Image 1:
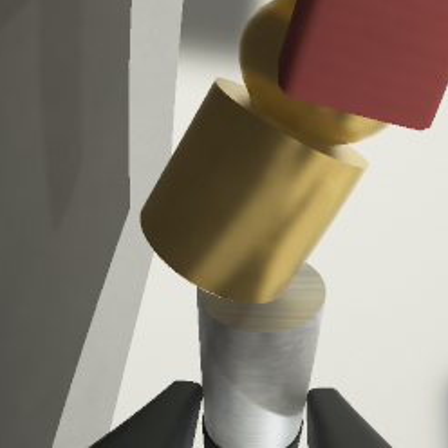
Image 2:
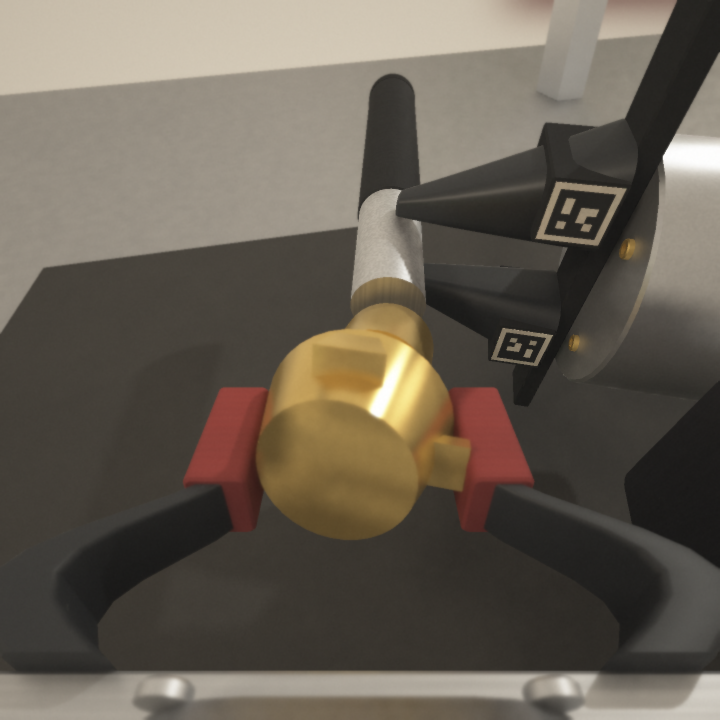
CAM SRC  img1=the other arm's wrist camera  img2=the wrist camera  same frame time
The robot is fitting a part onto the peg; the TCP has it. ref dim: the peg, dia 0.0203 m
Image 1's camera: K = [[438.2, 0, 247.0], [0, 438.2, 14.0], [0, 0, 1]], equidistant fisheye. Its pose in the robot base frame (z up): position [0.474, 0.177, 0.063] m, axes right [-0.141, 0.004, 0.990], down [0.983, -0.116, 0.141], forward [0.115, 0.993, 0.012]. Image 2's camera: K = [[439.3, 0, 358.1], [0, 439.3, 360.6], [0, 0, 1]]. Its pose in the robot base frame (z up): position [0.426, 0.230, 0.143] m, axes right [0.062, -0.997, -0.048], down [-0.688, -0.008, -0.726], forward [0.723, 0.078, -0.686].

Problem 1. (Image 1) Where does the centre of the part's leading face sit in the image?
(214, 248)
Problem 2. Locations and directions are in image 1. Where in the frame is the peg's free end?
(261, 287)
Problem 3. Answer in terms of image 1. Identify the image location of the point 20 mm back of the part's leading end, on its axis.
(282, 138)
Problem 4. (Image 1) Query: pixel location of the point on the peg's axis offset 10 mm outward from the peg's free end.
(264, 239)
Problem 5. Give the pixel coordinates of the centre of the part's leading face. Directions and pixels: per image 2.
(387, 346)
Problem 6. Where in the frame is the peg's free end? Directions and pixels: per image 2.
(387, 306)
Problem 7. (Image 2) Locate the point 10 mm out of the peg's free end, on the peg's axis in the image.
(387, 333)
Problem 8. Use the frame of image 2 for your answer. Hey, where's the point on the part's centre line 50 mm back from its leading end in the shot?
(345, 448)
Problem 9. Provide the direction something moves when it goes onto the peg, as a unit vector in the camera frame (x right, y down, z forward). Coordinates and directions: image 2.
[0.06, -0.77, 0.64]
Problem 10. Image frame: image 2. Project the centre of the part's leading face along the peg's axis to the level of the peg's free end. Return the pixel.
(388, 325)
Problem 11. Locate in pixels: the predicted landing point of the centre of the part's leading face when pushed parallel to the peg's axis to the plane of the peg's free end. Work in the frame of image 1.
(214, 286)
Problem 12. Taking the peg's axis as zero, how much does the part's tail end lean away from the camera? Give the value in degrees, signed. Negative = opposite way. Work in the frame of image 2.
-28
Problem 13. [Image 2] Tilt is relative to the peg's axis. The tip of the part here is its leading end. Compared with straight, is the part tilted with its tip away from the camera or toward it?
It's tilted with its tip away from the camera.
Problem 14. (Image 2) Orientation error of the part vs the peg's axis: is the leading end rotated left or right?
Right
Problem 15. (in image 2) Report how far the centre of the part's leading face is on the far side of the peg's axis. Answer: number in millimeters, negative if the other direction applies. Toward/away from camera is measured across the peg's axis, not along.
7
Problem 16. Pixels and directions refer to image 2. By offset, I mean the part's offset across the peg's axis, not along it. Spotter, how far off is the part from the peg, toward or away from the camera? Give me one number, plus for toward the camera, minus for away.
-7 mm
